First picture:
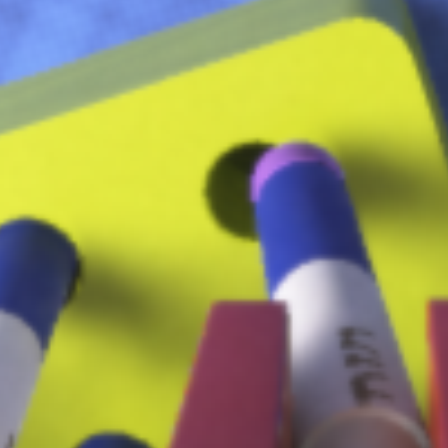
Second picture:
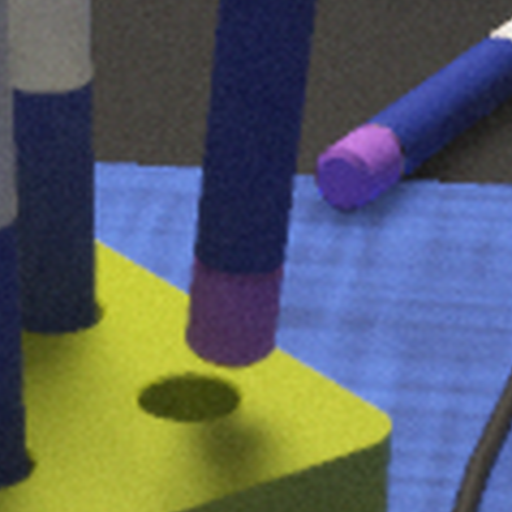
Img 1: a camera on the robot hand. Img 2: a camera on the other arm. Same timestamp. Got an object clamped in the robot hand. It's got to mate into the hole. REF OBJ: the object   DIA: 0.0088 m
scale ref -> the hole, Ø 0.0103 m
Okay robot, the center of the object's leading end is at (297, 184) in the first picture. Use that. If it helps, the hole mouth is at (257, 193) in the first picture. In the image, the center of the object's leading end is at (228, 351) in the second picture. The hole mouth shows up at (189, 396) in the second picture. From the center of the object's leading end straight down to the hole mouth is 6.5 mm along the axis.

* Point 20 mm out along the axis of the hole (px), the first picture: (250, 255)
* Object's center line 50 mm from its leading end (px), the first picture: (329, 318)
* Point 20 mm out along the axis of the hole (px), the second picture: (188, 208)
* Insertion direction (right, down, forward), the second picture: [0.01, 0.79, 0.61]
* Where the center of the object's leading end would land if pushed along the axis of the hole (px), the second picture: (228, 411)
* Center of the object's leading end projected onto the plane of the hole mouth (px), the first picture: (299, 165)
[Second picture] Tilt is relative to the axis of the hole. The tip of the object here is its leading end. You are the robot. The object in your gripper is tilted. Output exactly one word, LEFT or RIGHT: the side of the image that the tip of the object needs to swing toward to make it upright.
RIGHT
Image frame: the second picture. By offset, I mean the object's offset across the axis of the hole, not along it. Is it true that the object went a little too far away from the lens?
No
